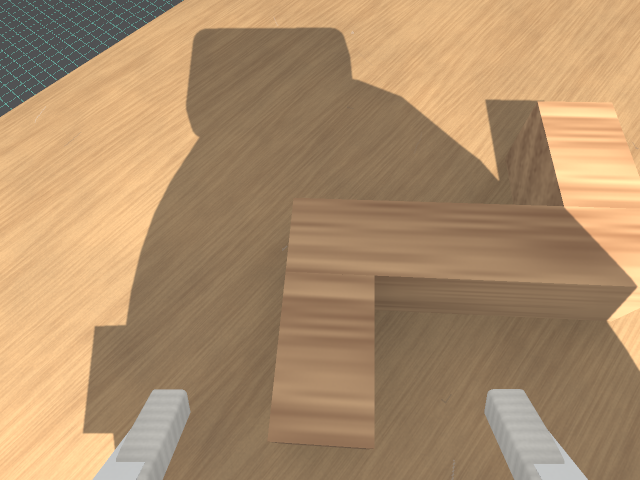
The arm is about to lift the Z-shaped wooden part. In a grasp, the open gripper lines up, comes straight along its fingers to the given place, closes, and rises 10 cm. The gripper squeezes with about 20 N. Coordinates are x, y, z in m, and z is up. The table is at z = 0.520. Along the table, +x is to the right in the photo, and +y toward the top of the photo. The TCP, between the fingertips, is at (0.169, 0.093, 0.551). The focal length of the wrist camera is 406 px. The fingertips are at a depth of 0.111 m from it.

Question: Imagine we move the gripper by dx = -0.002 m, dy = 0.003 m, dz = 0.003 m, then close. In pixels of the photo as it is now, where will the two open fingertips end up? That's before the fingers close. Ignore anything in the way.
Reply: (180, 386) and (478, 386)

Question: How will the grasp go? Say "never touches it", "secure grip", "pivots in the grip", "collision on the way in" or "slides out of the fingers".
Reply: secure grip

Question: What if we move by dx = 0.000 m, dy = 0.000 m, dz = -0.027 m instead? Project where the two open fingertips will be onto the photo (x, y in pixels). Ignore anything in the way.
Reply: (215, 410) and (458, 410)

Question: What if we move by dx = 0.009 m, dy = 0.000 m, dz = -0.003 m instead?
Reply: (223, 402) and (512, 402)

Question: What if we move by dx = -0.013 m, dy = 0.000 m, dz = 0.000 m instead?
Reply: (141, 401) and (435, 401)

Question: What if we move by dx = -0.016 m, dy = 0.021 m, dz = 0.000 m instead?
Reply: (146, 326) and (416, 325)

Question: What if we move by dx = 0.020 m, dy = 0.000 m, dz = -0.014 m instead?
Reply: (269, 406) and (539, 406)
